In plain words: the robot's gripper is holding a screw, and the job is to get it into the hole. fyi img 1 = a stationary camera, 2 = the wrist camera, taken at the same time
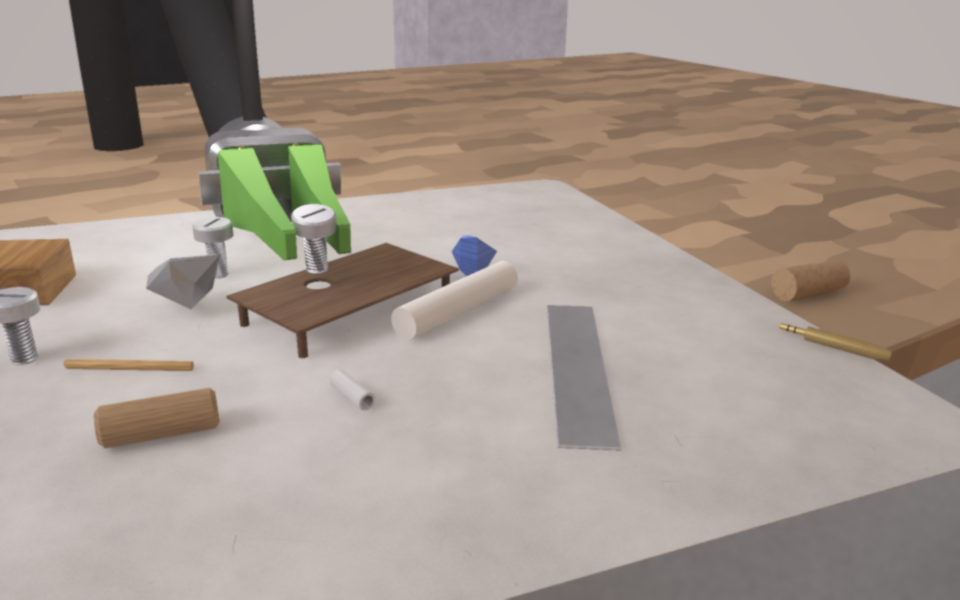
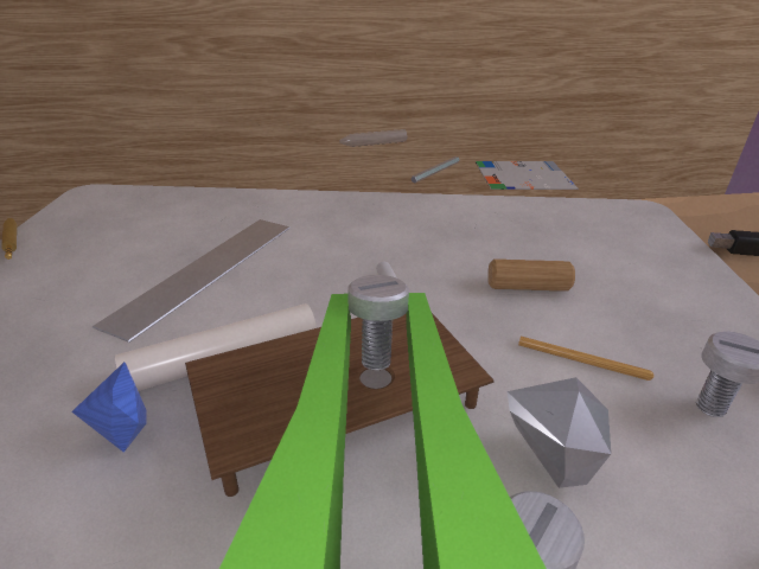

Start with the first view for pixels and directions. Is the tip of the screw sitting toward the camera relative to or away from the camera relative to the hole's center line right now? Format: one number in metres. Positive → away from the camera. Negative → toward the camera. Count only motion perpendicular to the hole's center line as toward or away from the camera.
0.0011
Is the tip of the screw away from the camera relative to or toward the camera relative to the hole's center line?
away
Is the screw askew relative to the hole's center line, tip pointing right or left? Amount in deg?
left, 1.0°
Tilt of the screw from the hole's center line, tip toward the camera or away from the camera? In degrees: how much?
away, 9.2°
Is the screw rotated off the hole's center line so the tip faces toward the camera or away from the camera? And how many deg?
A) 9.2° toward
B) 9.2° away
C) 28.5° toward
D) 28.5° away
B
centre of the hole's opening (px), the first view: [318, 283]
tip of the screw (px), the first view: [316, 269]
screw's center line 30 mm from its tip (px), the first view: [314, 219]
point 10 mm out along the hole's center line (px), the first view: [317, 266]
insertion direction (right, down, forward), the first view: [-0.02, 0.91, 0.41]
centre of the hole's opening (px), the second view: [375, 375]
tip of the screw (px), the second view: [376, 362]
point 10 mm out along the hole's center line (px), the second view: [376, 356]
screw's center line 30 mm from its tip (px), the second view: [378, 294]
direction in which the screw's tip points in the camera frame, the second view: [-0.03, 0.91, 0.41]
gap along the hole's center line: 0.0078 m
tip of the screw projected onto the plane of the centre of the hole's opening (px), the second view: [375, 377]
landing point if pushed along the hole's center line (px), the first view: [317, 282]
